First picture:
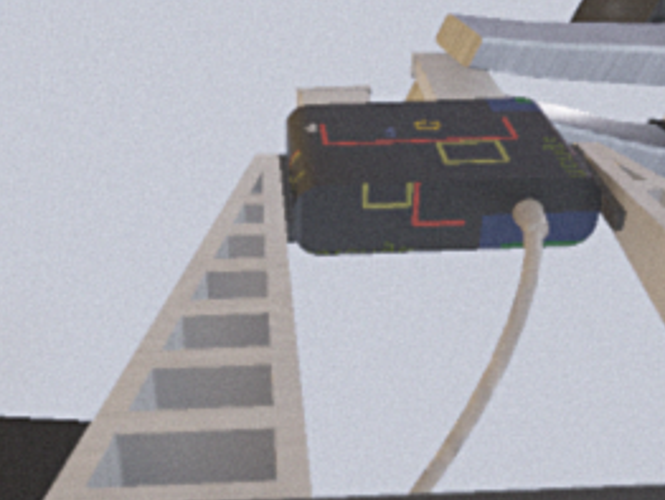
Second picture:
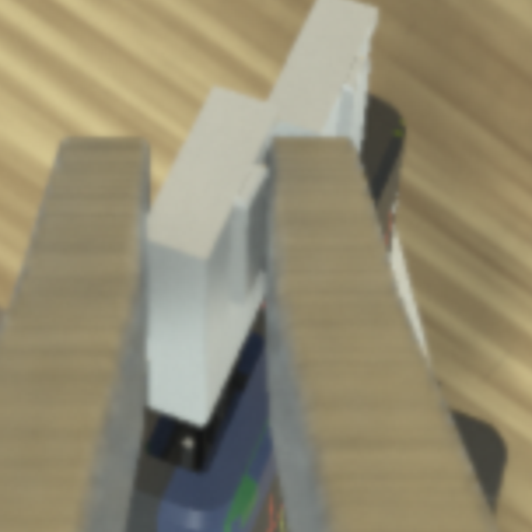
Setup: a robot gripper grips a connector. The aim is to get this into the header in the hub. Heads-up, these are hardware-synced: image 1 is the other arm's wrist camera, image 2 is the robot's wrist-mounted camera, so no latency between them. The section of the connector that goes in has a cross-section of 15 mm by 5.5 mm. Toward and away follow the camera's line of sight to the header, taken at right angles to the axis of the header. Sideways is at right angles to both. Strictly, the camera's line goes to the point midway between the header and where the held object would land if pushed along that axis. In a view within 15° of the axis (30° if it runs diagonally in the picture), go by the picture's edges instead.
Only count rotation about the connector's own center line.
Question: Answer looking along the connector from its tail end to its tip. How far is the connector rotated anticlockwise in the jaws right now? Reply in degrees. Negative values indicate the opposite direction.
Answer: -22
